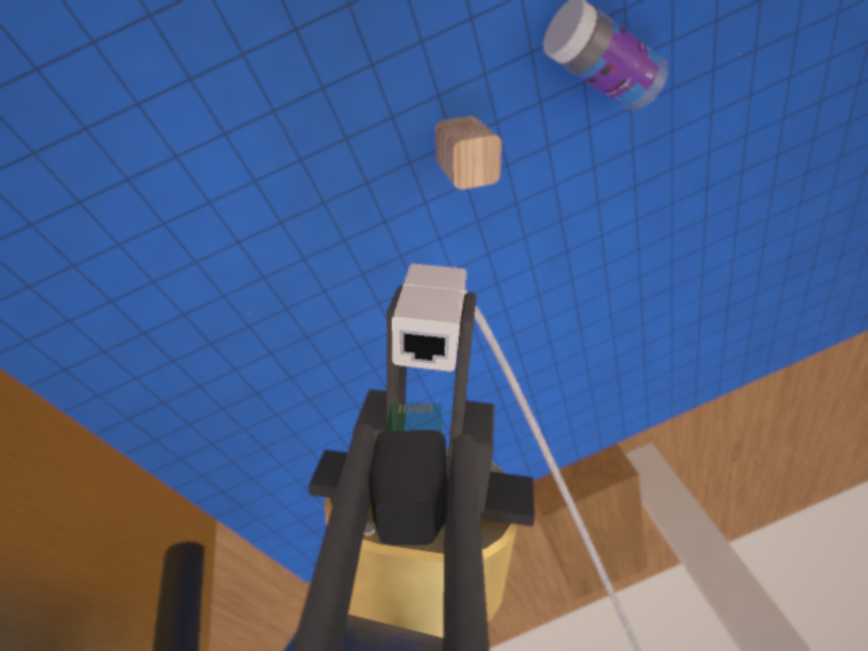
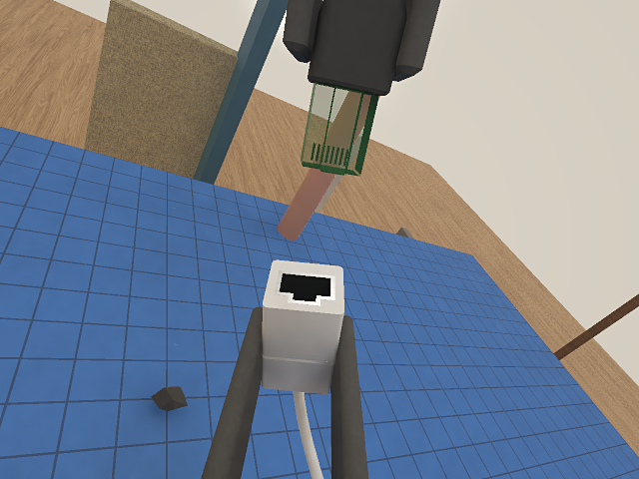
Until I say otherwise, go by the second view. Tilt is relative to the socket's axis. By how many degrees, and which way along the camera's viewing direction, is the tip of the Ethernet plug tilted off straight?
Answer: 13° toward the camera

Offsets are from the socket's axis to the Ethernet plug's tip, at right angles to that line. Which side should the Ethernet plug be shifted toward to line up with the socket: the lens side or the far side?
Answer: the lens side

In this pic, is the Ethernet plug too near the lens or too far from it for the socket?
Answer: Too far

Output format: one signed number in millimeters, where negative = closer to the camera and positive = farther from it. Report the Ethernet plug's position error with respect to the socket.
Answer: 2.5

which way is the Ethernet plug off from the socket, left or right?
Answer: right

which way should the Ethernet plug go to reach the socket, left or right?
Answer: left

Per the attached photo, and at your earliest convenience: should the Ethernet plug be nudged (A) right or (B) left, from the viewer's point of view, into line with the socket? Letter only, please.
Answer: B

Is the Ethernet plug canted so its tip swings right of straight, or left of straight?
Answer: Left
